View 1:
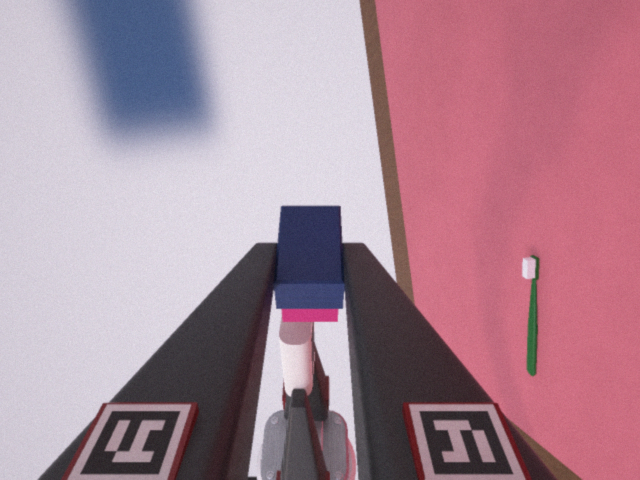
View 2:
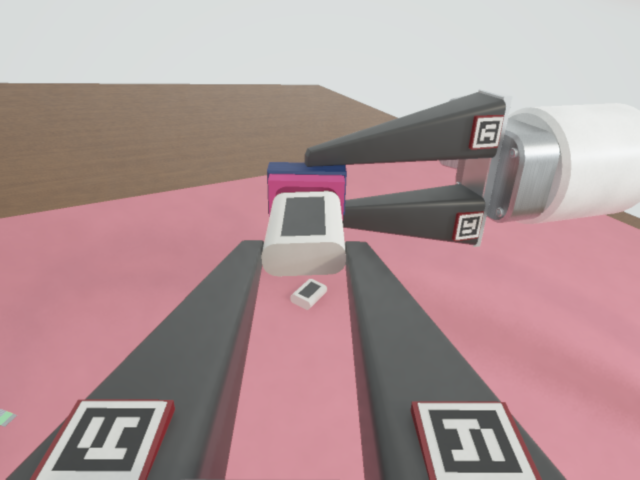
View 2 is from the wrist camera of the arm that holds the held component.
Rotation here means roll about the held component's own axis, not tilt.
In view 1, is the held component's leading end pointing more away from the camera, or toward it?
Toward
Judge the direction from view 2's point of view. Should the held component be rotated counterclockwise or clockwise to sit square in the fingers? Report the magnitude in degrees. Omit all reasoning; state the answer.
3 degrees clockwise
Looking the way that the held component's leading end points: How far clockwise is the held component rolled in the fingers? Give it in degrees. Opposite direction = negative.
-3
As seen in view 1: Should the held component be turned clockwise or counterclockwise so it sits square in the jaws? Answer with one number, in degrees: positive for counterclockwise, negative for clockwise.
3
